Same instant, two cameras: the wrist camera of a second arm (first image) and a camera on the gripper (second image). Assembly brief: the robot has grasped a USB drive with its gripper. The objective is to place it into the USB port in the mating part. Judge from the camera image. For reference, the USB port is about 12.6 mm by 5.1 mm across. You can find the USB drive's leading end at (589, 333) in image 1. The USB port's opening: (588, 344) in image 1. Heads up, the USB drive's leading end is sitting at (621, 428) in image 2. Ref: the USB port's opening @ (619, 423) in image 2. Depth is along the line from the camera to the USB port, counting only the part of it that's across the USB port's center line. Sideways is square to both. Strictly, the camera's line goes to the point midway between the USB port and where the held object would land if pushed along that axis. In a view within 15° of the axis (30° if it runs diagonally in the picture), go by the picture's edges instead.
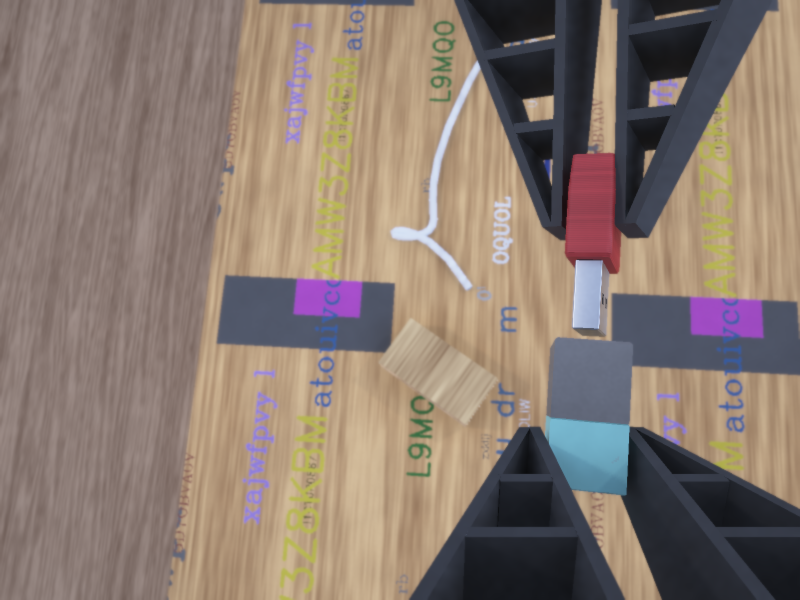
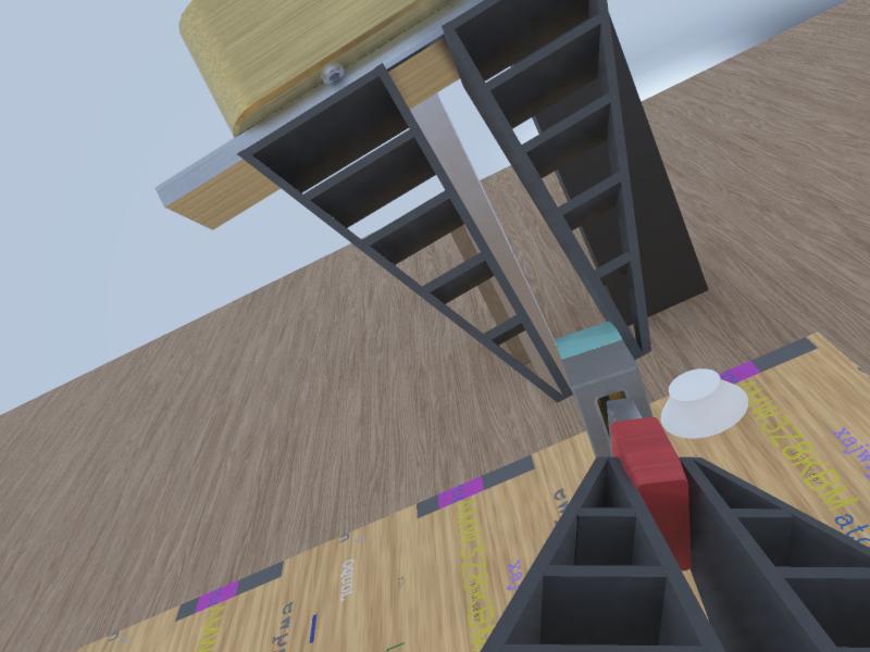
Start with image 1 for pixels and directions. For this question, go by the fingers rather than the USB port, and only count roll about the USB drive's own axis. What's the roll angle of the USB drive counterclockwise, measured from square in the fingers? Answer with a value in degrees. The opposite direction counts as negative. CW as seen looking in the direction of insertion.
8
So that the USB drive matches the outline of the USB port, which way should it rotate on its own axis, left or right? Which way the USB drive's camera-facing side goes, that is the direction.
Right
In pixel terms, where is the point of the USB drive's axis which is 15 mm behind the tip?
(594, 249)
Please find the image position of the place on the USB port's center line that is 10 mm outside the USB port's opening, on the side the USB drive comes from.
(591, 287)
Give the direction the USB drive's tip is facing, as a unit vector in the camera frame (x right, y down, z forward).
[-0.09, 0.99, -0.13]
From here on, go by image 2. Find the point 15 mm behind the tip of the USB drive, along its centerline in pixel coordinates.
(640, 473)
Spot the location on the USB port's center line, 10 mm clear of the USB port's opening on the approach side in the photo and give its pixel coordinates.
(632, 451)
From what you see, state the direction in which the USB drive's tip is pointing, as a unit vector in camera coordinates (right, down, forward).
[0.02, -0.35, 0.94]
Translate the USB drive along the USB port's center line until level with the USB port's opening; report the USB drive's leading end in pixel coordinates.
(619, 423)
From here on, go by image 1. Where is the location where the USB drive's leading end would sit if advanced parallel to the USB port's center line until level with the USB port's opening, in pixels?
(588, 344)
